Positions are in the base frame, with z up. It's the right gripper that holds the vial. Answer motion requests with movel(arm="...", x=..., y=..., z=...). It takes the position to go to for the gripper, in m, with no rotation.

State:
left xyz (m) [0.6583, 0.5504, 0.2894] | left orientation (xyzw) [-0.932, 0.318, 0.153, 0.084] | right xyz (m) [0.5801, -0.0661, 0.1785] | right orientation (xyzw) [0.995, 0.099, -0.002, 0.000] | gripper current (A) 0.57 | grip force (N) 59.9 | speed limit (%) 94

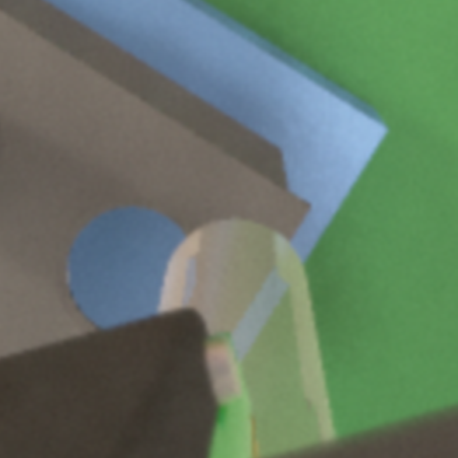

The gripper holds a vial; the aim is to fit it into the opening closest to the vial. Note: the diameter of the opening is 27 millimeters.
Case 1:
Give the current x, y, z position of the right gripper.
[0.5801, -0.0661, 0.1785]
